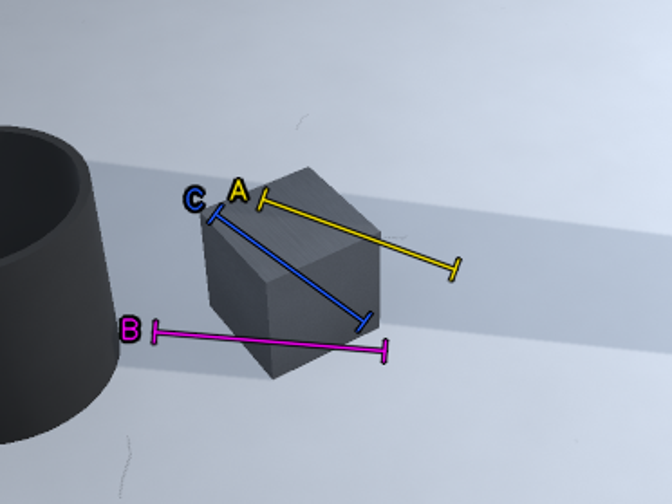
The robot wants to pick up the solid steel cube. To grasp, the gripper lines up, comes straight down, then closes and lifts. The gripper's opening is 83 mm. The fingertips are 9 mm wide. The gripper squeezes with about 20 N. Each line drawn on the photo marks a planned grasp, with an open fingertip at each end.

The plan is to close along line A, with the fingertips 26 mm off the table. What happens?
It slips out as the fingers close.
